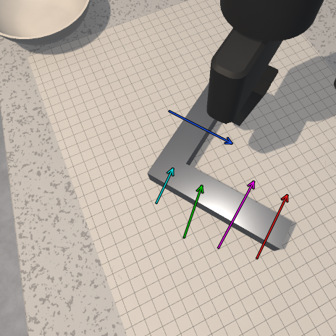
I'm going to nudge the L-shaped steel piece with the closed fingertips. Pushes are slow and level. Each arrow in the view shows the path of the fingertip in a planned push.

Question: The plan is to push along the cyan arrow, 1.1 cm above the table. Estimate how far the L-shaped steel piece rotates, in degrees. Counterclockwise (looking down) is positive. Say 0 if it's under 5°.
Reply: -9
